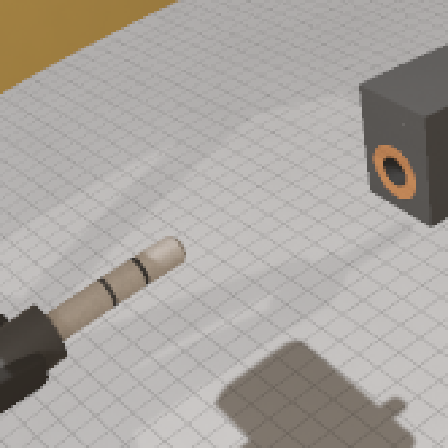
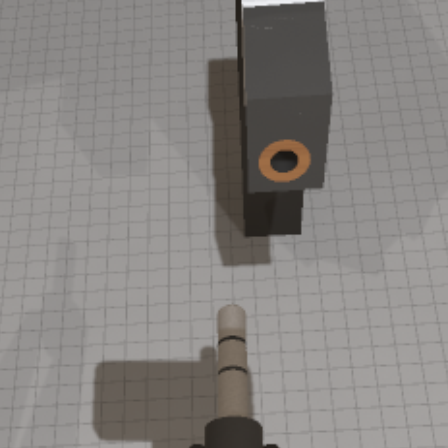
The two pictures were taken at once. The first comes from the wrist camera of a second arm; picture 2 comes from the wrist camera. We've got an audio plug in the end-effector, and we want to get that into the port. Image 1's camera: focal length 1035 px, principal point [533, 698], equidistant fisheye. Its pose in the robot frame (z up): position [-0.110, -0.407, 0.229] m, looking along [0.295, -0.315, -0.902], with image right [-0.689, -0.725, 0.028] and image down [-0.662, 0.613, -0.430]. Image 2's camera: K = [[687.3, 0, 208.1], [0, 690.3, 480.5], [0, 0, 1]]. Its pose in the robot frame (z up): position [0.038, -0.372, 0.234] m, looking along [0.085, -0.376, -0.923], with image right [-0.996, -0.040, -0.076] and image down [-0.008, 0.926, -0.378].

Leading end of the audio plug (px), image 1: [179, 246]
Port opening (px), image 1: [394, 171]
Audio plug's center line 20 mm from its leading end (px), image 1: [93, 301]
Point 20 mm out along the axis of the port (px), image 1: [316, 215]
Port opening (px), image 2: [284, 161]
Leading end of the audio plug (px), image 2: [231, 310]
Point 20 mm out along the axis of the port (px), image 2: [287, 225]
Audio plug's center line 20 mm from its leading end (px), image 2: [232, 387]
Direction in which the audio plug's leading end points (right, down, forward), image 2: [0.00, -0.93, 0.38]
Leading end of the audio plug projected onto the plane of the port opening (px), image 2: [229, 165]
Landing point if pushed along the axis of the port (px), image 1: [352, 148]
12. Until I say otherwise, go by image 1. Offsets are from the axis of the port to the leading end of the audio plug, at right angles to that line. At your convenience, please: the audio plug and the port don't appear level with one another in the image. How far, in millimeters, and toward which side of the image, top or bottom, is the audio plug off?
Toward the top, 8.7 mm
